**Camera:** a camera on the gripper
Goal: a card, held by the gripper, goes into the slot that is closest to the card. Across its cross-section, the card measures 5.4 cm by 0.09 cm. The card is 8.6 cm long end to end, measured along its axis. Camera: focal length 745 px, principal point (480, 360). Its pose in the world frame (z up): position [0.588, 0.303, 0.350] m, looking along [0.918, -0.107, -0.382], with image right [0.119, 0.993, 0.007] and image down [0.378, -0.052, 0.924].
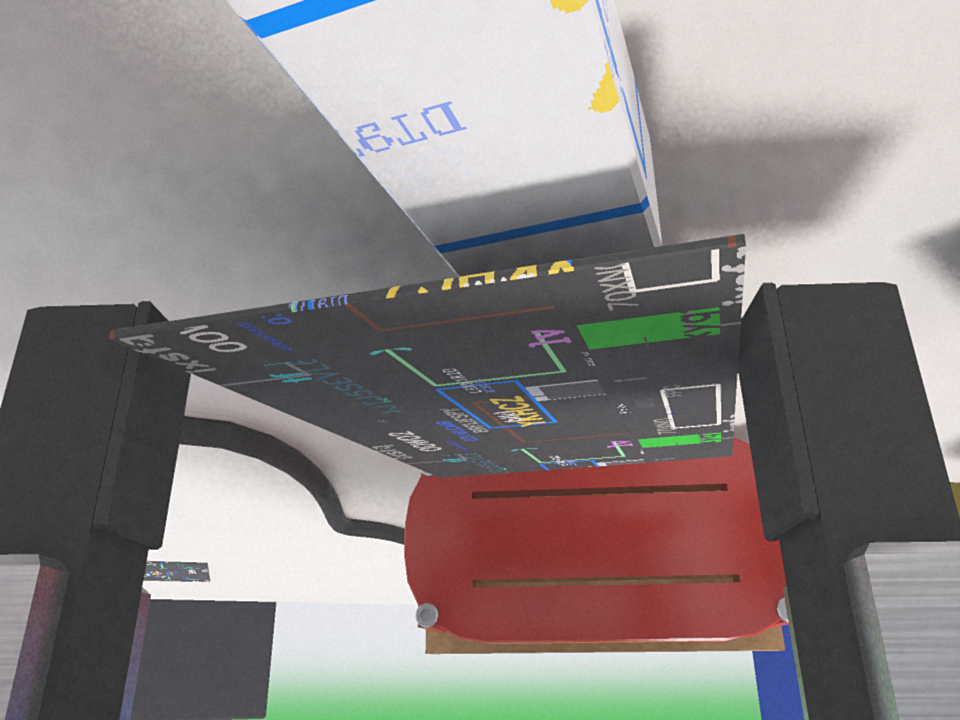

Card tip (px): (578, 465)
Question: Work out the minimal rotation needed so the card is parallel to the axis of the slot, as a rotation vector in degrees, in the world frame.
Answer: [0, -5, -11]
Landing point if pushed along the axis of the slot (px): (578, 495)
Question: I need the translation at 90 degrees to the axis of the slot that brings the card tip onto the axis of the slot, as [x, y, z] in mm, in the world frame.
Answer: [0.0, 4.2, -0.8]
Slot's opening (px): (597, 491)
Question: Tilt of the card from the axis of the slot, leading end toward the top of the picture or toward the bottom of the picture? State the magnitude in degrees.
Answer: 5° up
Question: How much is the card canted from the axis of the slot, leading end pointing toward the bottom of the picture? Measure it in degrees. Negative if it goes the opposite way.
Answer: -5
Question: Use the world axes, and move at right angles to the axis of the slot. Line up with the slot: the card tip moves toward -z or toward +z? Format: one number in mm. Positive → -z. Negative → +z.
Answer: 1
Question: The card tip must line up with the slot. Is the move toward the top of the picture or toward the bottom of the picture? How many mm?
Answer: 1 mm up
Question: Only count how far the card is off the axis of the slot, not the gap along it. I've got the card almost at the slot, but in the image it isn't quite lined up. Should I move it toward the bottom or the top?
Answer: top
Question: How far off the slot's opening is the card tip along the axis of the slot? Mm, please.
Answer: Hard to tell from nearly end-on: roughly 14 to 32 mm. A look from the side would help.
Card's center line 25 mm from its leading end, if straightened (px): (578, 424)
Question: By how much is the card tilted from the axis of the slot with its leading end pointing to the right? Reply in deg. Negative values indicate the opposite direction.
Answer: 10
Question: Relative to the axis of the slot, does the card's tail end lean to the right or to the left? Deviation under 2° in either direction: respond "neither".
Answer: Left
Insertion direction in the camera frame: [0.12, 0.38, 0.92]
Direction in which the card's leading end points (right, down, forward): [0.30, 0.29, 0.91]
